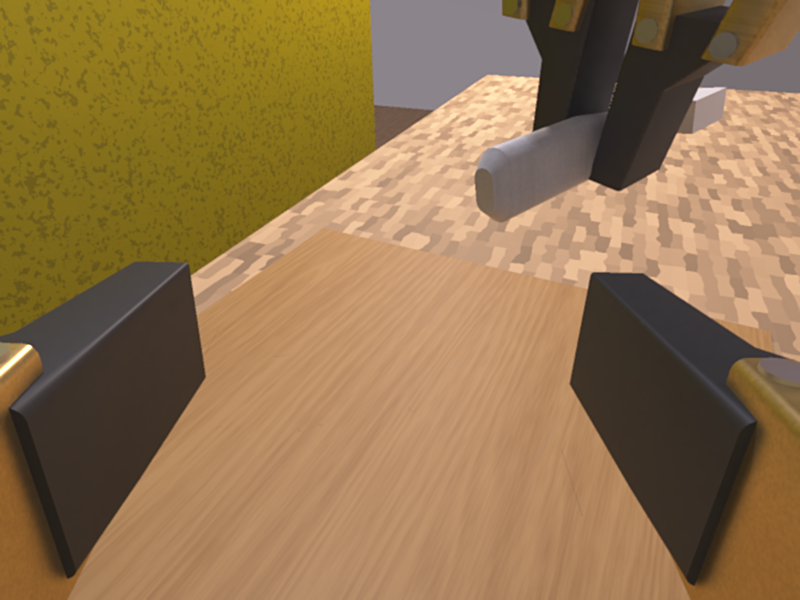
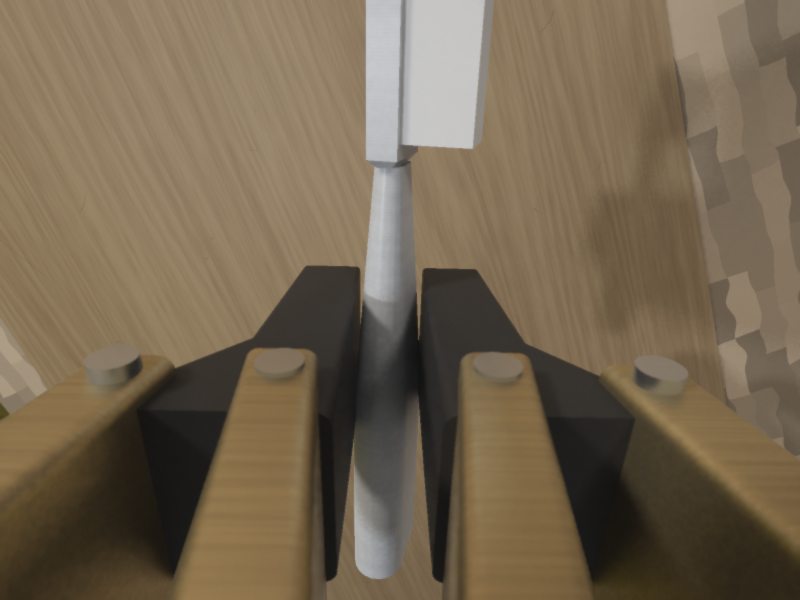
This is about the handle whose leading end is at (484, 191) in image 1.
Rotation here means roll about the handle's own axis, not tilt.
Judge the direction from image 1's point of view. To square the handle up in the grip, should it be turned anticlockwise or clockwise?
clockwise
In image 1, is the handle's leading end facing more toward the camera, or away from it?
toward
